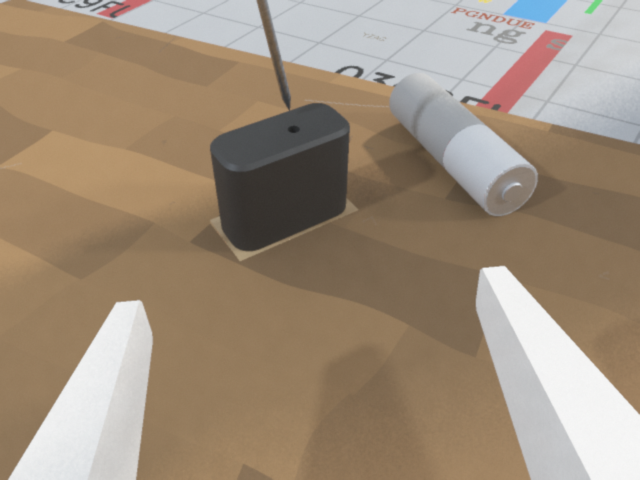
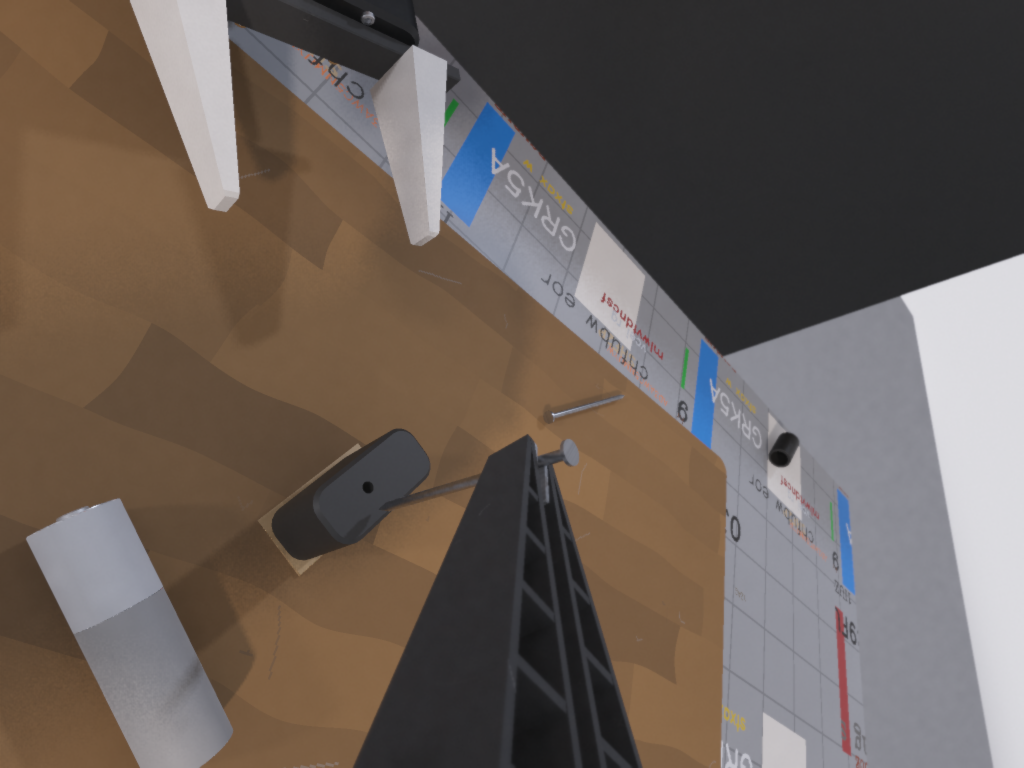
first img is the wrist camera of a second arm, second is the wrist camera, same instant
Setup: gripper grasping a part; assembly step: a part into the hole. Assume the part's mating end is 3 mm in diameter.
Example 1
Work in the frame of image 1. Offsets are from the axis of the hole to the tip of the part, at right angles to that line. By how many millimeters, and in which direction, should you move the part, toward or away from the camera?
7.4 mm toward the camera

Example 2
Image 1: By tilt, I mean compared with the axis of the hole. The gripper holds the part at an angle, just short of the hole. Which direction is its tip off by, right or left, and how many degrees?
Right, 11 degrees

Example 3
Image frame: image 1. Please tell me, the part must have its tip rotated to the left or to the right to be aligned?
To the left.

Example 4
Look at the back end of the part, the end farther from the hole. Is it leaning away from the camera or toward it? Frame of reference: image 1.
Away

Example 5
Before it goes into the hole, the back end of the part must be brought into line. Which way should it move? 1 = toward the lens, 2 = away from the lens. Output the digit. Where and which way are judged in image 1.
1

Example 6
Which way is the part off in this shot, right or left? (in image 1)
It's off to the left.

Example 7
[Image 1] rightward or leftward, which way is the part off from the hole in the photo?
leftward

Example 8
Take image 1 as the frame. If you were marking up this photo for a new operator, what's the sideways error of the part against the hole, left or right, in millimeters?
Left, 1.2 mm
